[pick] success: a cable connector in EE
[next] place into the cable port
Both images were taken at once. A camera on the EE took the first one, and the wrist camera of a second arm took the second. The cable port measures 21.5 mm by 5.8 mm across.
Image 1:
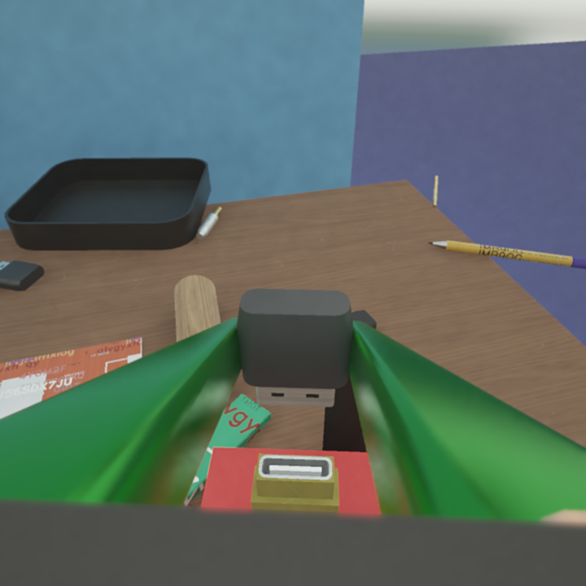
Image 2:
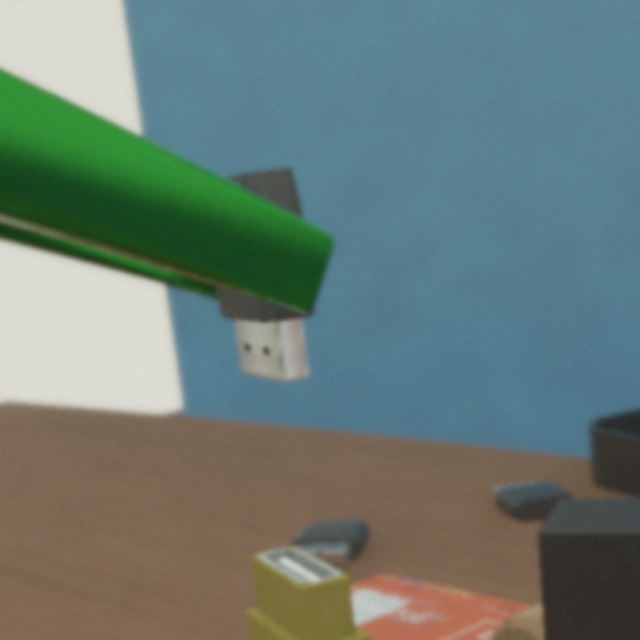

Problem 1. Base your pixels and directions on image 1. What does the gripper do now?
It's lined up and straight, so push it straight in.

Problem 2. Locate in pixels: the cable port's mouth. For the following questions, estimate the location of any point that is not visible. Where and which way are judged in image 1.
[295, 467]

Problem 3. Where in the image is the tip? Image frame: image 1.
[295, 398]

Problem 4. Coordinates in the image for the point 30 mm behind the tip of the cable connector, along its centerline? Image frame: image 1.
[295, 316]

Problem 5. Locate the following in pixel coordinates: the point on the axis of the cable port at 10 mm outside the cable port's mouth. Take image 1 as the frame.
[295, 449]

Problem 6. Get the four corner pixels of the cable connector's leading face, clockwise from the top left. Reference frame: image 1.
[258, 390], [333, 392], [333, 407], [256, 405]

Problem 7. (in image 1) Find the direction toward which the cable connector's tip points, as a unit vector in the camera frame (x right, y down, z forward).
[0.01, 0.78, 0.63]

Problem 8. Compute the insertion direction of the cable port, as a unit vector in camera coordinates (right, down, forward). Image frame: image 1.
[0.01, 0.78, 0.63]

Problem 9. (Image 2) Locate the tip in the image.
[274, 374]

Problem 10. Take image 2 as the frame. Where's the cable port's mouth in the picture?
[298, 564]

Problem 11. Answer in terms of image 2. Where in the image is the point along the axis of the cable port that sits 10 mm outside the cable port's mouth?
[291, 510]

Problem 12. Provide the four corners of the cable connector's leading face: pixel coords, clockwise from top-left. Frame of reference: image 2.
[240, 371], [266, 367], [311, 376], [283, 381]

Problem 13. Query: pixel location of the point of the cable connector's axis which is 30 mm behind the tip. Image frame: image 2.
[250, 200]

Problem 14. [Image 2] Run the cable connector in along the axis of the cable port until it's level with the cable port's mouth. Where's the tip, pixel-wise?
[299, 564]

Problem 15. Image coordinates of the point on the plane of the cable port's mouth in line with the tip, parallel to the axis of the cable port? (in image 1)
[295, 466]
